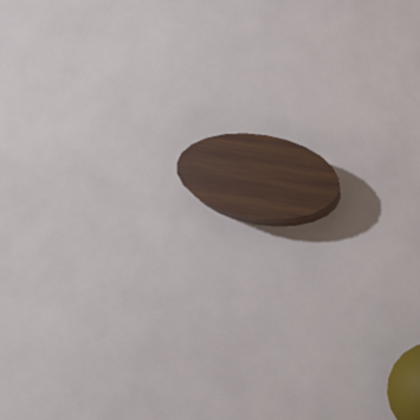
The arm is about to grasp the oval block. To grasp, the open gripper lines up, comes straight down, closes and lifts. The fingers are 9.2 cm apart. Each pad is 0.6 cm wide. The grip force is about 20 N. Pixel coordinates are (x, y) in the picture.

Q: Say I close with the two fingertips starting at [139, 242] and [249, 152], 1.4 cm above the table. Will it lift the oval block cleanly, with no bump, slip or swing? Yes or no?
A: No
